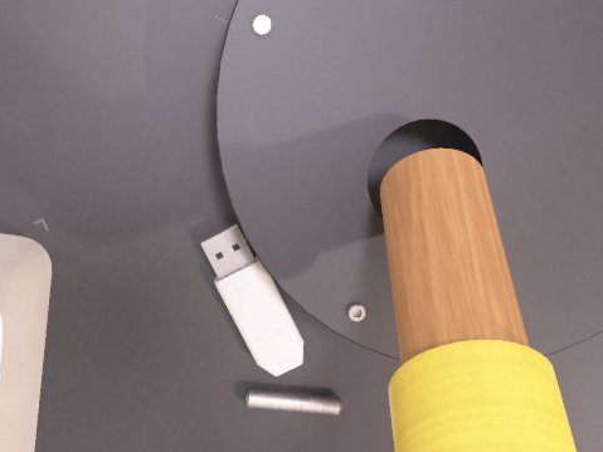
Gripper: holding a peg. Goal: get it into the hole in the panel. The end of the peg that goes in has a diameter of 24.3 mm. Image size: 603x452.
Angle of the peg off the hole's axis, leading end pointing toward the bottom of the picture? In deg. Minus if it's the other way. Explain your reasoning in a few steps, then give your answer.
Leading end at [430, 182]
50 mm back along its center line: [462, 350]
If it were straight, that would be at [516, 211]
The difference has a component of 154.6 px toward the bottom of the picture
At about 5.31 px/mm, that's 154.6 / 5.31 = 29.1 mm
Its rear end leans asin(29.1 / 50) = 36° that way, so its leading end points toward the top of the picture
So: -36

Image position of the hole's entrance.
[425, 178]

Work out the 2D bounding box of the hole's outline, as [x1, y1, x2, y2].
[367, 118, 482, 234]

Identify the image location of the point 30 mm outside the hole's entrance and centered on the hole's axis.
[467, 192]

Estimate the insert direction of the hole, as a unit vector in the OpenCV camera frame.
[0.00, -0.25, 0.97]

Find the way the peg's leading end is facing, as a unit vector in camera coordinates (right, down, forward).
[0.07, -0.78, 0.63]

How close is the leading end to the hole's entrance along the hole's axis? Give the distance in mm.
6.2 mm

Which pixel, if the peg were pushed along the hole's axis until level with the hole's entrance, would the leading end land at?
[422, 179]
